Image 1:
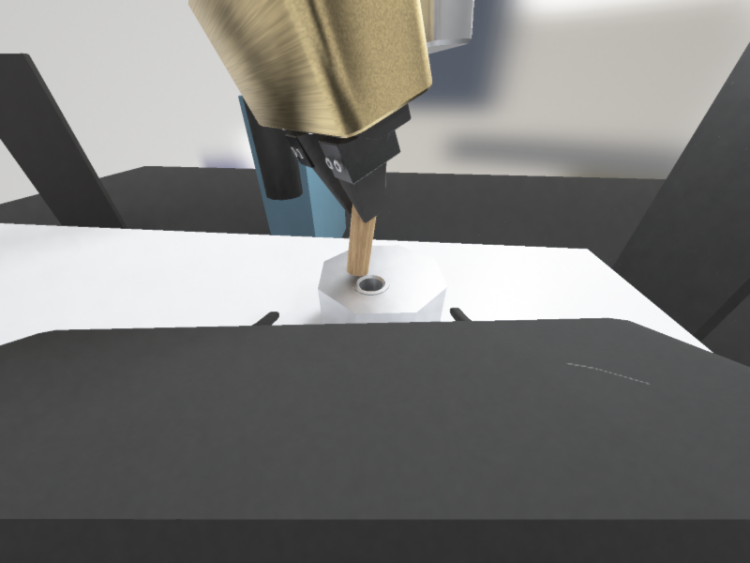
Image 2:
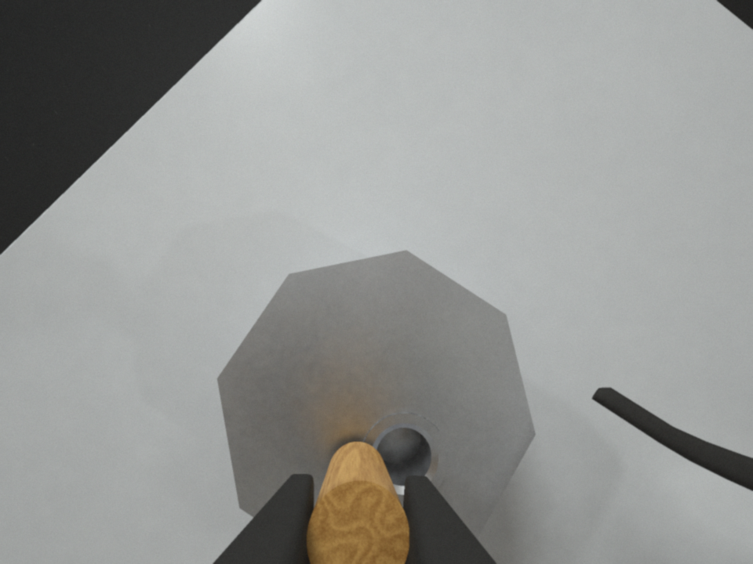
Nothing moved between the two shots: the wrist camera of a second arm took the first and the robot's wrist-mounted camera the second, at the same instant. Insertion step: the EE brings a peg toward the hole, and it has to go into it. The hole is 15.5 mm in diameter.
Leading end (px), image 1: [357, 270]
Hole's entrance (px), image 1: [370, 282]
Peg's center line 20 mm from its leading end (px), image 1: [360, 242]
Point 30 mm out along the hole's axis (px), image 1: [370, 240]
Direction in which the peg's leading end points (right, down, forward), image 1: [-0.14, 0.87, 0.48]
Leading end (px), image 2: [356, 472]
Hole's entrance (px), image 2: [404, 458]
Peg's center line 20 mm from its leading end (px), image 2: [357, 489]
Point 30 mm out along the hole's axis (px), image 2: [424, 509]
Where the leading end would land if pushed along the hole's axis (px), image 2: [356, 467]
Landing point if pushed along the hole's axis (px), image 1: [357, 274]

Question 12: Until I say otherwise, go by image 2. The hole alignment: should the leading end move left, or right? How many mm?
13.2 mm right

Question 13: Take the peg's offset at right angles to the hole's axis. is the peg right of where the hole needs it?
no

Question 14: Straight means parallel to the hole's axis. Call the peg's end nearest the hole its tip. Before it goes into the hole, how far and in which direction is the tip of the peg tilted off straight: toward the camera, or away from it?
10° away from the camera

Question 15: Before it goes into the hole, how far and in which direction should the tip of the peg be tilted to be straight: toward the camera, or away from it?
10° toward the camera
